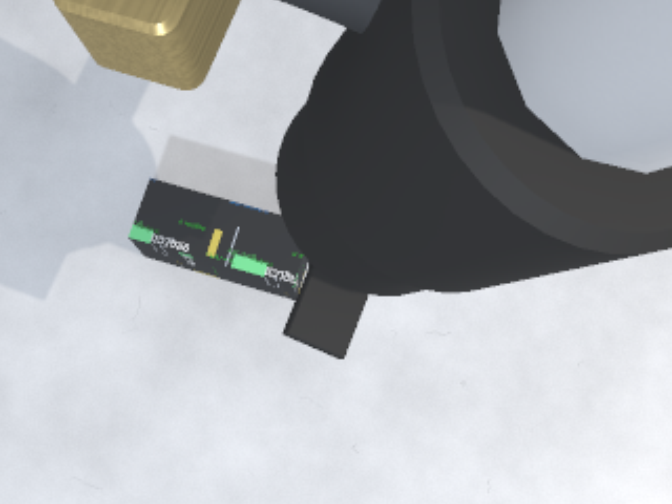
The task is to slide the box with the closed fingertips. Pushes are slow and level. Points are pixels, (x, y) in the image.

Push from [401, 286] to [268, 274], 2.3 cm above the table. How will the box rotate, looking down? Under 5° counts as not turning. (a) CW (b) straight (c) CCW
a
